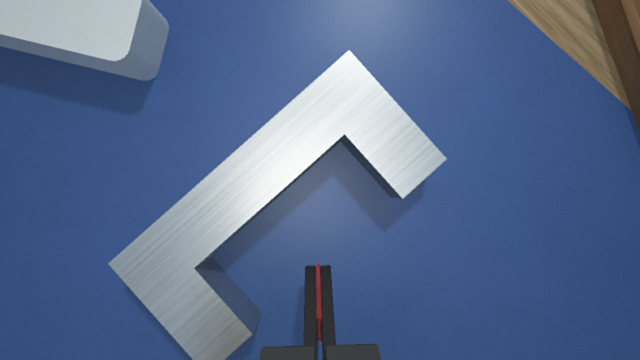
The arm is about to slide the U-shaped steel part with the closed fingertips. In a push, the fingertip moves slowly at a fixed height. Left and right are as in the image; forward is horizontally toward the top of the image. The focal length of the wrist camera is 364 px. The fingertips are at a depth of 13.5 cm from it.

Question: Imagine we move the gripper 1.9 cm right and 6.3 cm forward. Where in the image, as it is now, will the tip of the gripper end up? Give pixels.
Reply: (369, 105)

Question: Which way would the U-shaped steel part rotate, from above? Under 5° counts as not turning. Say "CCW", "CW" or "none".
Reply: CCW
